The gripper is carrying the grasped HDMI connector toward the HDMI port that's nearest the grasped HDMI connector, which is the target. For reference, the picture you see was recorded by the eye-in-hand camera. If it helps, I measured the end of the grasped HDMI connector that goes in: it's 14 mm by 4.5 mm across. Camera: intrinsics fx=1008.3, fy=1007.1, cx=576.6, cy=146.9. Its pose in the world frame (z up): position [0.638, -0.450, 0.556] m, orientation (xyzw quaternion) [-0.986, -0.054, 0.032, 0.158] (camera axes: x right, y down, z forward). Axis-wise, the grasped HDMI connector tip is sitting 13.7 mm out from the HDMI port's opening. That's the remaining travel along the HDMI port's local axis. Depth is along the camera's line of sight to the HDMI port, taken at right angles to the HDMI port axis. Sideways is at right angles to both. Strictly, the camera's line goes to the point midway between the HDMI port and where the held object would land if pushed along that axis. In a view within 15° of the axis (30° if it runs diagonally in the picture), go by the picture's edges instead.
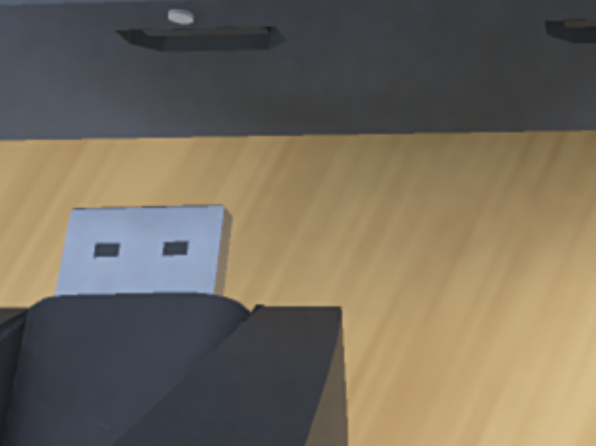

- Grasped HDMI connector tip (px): (157, 213)
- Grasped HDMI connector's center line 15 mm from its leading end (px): (132, 373)
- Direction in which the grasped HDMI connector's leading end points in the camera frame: [-0.03, -0.91, 0.41]
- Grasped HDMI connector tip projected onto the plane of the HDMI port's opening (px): (174, 79)

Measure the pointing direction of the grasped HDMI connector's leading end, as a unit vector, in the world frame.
[-0.15, 0.98, -0.10]

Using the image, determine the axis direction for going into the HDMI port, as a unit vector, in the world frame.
[-0.12, 0.99, 0.00]

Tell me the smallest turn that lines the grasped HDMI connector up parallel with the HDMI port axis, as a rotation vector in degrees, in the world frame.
[6, 1, -2]

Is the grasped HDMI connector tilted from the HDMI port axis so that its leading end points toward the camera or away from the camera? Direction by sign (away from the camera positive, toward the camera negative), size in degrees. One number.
6

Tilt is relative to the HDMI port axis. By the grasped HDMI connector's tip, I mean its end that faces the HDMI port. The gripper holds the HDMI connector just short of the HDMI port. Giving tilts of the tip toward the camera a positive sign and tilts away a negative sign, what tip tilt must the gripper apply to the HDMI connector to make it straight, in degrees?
+6°

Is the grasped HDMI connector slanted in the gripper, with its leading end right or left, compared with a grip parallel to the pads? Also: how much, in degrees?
Left, 1 degree

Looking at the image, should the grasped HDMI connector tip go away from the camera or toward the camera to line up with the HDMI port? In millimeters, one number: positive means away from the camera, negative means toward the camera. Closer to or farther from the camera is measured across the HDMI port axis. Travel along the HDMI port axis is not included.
-11.2
